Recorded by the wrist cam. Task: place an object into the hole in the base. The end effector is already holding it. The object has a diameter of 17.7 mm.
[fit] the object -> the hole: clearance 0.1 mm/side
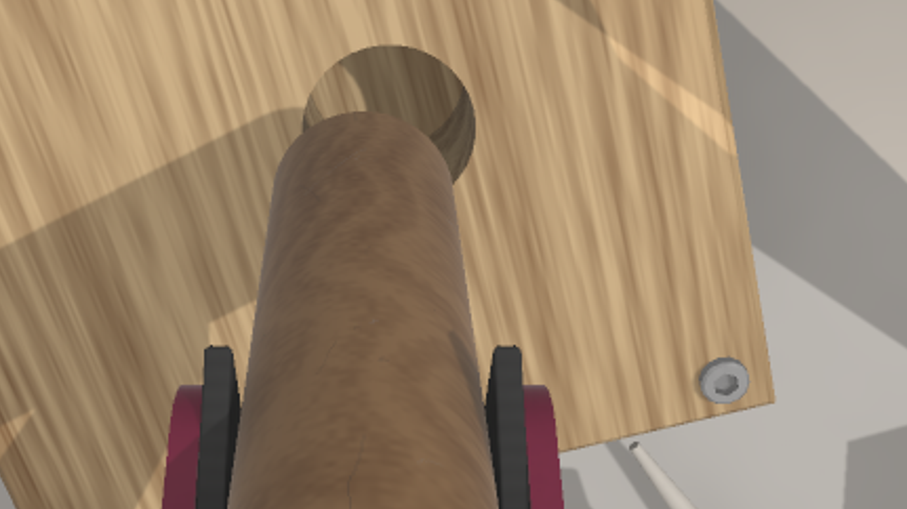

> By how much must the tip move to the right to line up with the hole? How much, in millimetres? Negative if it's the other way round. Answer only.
3
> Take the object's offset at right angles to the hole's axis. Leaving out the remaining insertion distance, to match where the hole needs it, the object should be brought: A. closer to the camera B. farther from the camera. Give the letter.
A
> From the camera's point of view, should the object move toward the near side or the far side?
Toward the near side.
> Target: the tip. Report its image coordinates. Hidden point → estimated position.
(362, 199)
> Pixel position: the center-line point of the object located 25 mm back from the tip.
(362, 312)
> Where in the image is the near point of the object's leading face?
(360, 111)
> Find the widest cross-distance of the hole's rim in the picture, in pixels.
174
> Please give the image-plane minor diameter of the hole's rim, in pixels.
166
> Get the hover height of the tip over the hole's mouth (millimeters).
11
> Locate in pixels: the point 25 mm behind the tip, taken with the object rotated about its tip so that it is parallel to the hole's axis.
(362, 312)
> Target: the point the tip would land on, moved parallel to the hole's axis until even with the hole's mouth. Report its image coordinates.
(362, 158)
